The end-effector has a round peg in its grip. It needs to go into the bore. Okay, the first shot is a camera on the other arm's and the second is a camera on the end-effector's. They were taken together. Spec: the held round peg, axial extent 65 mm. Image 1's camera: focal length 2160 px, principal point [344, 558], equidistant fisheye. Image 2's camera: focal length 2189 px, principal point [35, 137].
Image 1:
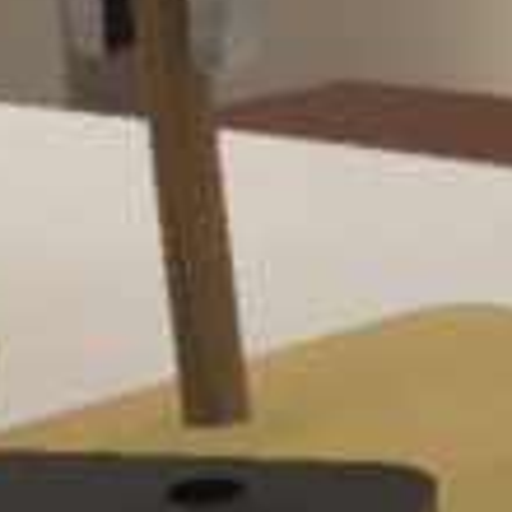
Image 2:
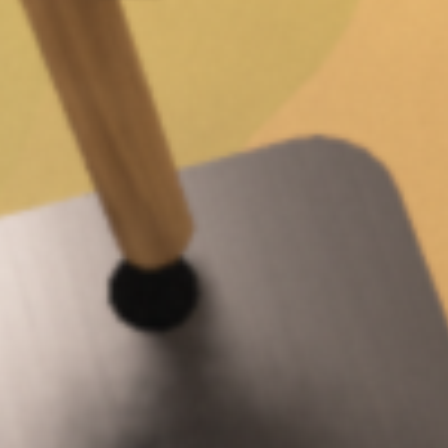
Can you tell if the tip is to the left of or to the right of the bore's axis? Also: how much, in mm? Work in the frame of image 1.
right, 2.0 mm
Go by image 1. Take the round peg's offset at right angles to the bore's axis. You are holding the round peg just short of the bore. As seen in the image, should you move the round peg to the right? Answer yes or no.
No
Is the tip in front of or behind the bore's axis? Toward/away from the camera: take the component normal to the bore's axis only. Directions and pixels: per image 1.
behind
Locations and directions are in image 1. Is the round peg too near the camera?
No
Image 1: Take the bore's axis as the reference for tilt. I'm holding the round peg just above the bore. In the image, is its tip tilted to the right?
Yes
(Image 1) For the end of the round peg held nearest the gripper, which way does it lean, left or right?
left
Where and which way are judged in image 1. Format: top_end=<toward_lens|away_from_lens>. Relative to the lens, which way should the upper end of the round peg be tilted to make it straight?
top_end=toward_lens
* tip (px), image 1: [217, 422]
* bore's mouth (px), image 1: [204, 491]
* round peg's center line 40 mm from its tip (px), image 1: [174, 64]
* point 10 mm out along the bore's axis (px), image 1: [197, 405]
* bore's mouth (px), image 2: [153, 290]
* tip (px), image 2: [154, 230]
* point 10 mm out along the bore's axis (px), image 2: [148, 247]
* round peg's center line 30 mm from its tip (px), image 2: [86, 43]
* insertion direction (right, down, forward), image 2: [0.09, 0.45, 0.89]
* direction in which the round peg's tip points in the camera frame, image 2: [0.23, 0.55, 0.81]
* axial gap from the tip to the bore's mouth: 7.1 mm
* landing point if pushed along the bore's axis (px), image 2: [157, 261]
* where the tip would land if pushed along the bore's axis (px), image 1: [222, 483]
